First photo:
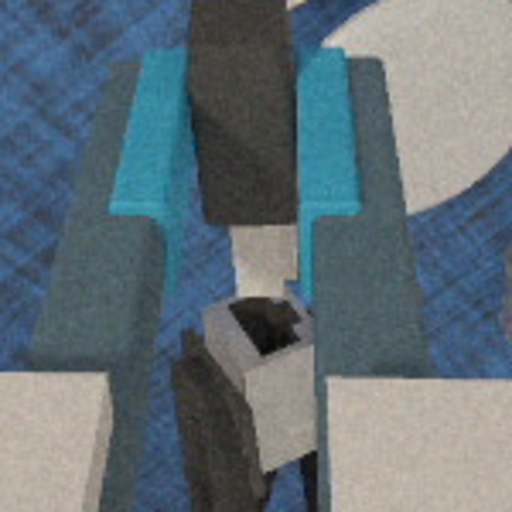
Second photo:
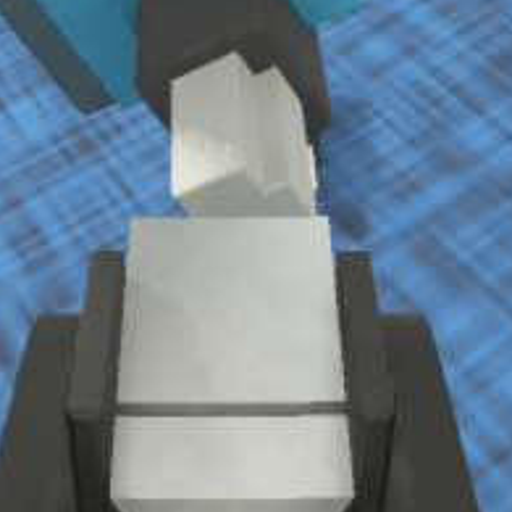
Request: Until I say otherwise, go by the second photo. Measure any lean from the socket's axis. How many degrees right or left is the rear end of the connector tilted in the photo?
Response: 2° left.

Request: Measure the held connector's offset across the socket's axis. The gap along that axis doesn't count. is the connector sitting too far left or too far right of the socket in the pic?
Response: too far right

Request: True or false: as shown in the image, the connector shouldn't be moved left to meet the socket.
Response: False

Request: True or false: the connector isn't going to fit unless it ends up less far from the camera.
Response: True

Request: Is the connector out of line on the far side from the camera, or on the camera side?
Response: On the far side from the camera, 2.3 mm.

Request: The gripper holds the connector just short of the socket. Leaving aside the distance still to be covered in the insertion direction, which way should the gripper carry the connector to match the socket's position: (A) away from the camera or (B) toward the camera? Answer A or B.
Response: B
